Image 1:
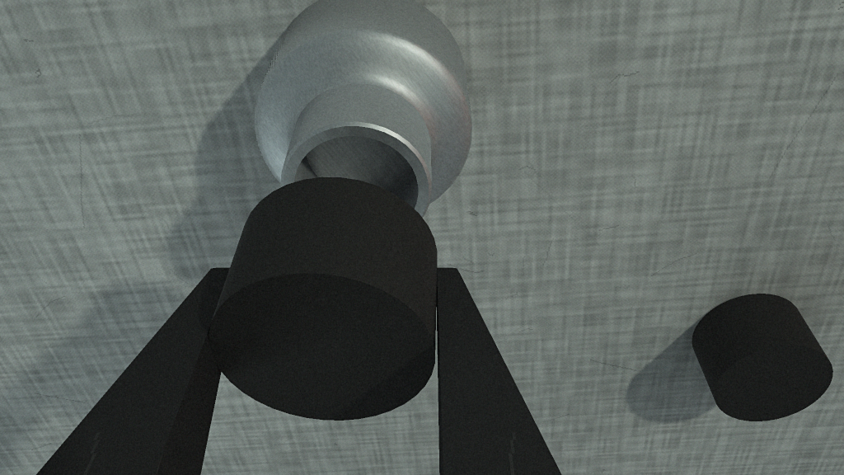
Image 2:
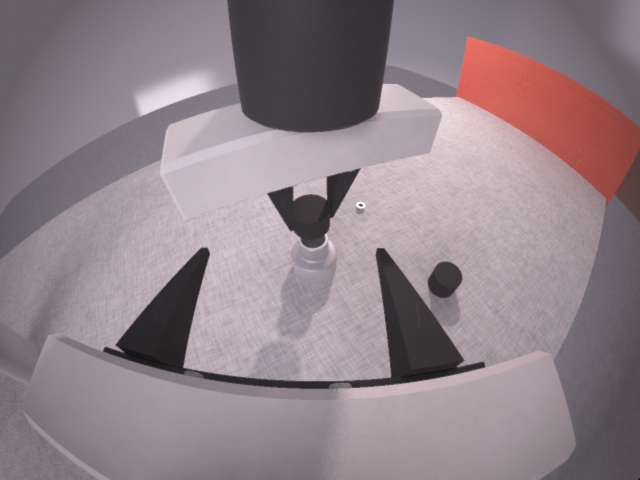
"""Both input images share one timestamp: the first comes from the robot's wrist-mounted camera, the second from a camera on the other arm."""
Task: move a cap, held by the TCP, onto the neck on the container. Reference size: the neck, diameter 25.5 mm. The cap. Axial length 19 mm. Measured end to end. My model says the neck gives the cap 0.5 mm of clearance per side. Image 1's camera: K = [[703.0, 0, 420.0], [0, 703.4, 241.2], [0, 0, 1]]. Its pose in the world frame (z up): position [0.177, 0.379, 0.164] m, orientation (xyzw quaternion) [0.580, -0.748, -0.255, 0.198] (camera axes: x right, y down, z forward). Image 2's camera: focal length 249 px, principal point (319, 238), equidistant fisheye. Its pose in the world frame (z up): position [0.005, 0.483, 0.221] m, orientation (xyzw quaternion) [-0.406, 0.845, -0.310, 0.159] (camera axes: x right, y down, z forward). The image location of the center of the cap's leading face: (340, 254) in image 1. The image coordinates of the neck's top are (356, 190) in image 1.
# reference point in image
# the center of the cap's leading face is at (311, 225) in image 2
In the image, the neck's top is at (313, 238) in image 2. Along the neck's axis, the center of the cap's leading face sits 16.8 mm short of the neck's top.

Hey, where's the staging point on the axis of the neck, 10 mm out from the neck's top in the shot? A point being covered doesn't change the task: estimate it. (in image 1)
(351, 225)

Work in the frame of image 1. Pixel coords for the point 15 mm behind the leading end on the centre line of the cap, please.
(327, 330)

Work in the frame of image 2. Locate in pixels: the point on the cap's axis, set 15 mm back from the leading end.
(310, 211)

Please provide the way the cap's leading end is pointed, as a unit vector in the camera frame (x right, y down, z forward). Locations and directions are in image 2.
[0.02, 0.60, 0.80]

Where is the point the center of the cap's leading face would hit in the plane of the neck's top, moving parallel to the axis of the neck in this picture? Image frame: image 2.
(311, 239)

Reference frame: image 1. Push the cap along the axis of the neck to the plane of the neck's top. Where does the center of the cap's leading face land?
(349, 192)

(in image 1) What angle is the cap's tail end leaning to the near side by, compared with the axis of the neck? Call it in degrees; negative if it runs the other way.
-3.9
